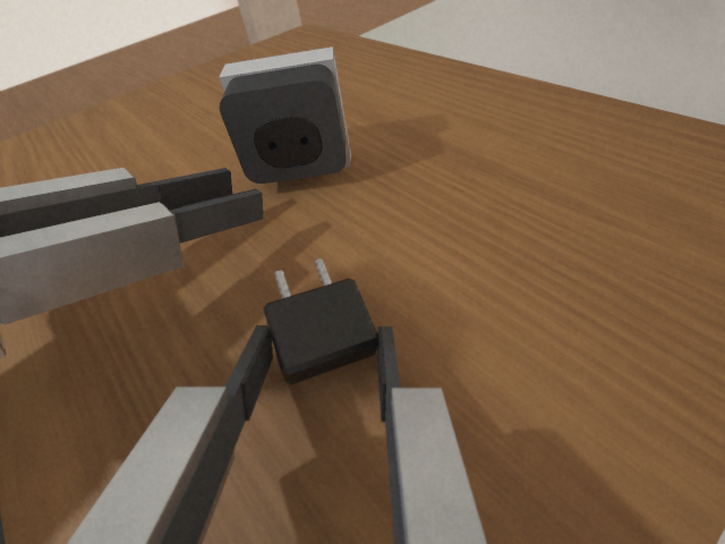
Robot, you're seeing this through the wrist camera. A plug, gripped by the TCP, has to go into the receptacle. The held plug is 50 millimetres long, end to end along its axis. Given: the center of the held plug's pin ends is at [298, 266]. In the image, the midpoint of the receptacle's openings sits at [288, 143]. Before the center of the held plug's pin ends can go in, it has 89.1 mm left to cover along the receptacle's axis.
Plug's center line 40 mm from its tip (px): [326, 343]
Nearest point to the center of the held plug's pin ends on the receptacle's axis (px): [274, 245]
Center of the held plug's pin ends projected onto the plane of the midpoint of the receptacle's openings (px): [306, 163]
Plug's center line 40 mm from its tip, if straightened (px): [293, 338]
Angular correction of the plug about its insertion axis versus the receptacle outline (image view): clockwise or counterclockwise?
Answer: counterclockwise
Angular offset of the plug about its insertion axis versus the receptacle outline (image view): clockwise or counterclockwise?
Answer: clockwise
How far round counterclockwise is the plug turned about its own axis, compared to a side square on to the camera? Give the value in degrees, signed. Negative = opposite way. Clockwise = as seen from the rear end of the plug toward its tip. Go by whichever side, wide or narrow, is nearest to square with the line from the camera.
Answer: -5.7
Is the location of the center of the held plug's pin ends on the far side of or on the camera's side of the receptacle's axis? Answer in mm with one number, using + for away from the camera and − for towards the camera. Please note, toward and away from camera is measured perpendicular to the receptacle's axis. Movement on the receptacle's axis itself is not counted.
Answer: 11.3
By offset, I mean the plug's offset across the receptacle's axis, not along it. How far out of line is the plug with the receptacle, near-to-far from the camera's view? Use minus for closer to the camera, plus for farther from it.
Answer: +11.3 mm
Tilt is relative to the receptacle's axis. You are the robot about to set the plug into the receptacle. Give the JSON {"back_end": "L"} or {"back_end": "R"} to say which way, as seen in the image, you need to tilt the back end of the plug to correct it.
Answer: {"back_end": "L"}
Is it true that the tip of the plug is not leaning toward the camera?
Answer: No
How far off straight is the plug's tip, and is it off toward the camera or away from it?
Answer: 9.1°, toward the camera
